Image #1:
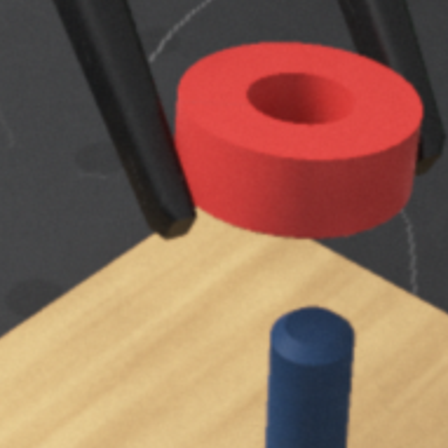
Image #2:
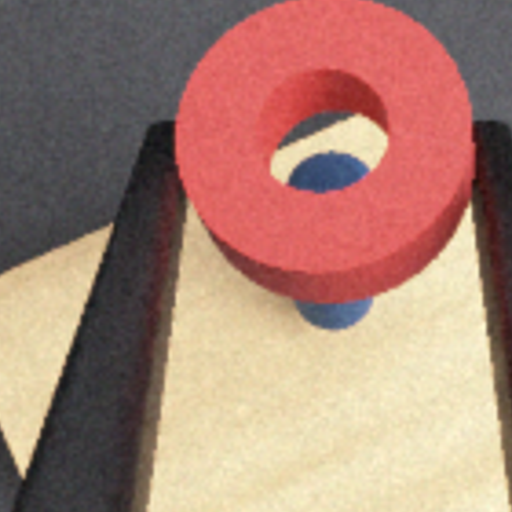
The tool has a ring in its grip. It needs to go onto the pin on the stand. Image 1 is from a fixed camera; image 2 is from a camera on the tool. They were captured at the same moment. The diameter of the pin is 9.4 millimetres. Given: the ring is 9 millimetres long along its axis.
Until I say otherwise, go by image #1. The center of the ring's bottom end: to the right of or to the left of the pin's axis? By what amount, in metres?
0.0031 m left
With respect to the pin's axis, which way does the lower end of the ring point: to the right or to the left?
Left
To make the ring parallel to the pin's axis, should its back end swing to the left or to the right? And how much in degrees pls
3° left
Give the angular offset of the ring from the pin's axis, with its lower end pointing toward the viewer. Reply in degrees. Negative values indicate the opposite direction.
7
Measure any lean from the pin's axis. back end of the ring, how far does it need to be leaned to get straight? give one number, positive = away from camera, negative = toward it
-7°
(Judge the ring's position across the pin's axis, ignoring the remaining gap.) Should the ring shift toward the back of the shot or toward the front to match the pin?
Toward the front
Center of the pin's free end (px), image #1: (313, 325)
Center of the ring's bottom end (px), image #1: (293, 176)
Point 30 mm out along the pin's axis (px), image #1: (327, 100)
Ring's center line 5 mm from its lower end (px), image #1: (297, 135)
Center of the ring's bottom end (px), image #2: (333, 169)
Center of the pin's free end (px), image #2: (331, 185)
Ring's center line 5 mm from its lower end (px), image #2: (327, 149)
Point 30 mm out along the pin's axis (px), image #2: (327, 31)
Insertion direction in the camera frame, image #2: [0.01, 0.44, 0.90]
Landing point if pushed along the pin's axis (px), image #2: (335, 242)
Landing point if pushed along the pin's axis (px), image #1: (287, 291)
